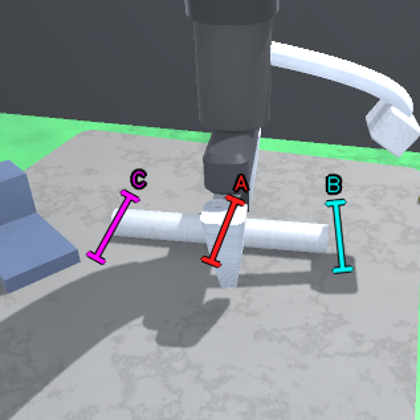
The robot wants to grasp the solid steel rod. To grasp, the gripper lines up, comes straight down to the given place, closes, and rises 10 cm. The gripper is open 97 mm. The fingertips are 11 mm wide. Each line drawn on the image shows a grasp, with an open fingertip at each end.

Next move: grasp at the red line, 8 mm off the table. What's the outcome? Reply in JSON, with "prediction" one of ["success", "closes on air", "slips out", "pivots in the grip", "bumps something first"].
{"prediction": "success"}
